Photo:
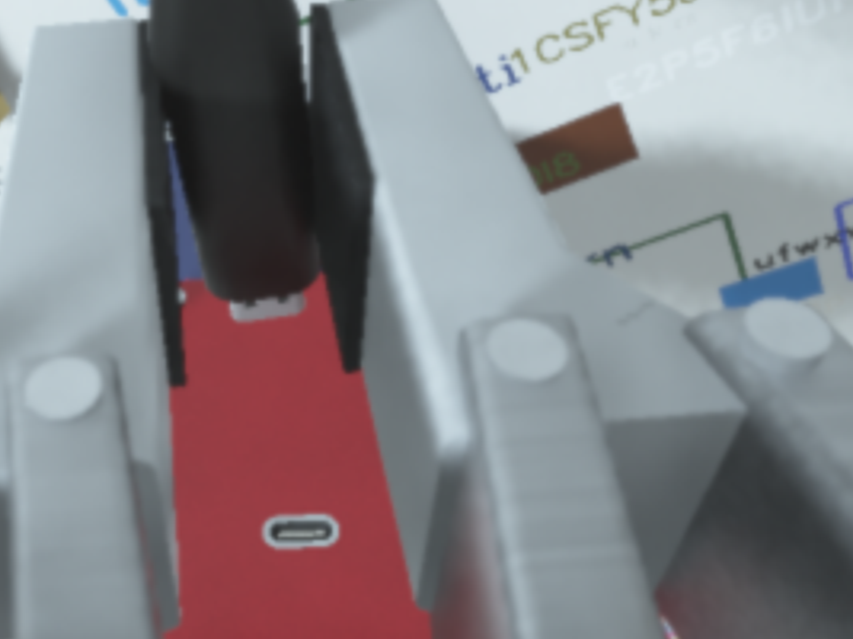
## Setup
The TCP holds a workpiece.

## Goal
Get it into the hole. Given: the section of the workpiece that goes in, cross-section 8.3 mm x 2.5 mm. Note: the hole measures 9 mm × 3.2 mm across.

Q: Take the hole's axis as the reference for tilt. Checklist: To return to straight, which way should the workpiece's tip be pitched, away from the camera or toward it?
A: The tip should be pitched 7° toward the camera.
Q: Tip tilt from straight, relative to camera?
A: 7° away from the camera.
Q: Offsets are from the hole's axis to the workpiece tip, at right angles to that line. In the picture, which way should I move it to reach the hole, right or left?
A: right
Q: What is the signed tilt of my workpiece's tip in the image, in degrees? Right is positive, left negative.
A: 4°
